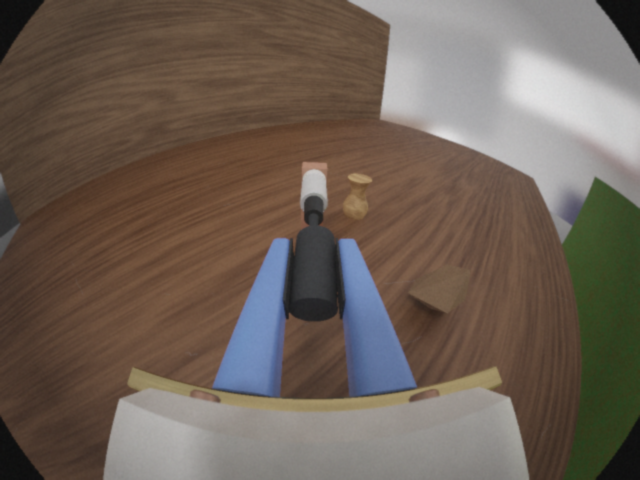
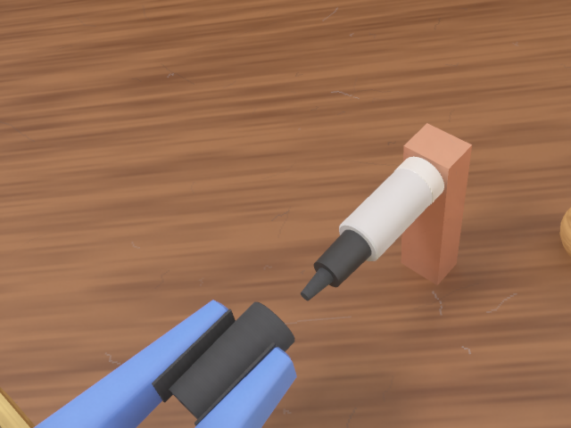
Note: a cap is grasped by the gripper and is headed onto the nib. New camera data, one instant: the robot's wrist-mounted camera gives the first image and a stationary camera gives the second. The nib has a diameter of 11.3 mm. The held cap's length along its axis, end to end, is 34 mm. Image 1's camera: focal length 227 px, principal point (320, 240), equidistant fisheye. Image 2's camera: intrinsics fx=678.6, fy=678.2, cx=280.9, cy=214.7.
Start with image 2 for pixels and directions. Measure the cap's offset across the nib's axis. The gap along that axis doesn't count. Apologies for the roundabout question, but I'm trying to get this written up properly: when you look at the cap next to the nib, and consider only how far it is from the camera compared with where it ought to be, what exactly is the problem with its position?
It's too close to the camera
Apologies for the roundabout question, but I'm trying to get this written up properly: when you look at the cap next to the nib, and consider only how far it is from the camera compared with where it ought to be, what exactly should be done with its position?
Move it farther from the camera
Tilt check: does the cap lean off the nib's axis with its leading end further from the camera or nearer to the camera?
nearer
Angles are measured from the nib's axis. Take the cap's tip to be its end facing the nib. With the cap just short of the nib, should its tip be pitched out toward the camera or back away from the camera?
Back away from the camera
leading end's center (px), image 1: (315, 239)
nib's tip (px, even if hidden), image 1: (313, 229)
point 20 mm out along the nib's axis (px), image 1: (313, 257)
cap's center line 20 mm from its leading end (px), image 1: (314, 277)
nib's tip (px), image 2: (304, 296)
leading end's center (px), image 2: (274, 321)
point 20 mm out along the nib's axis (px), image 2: (258, 343)
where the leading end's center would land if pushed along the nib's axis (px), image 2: (305, 290)
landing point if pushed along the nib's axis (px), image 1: (315, 222)
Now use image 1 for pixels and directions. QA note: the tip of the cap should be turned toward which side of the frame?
Left
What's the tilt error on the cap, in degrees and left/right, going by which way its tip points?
2° right
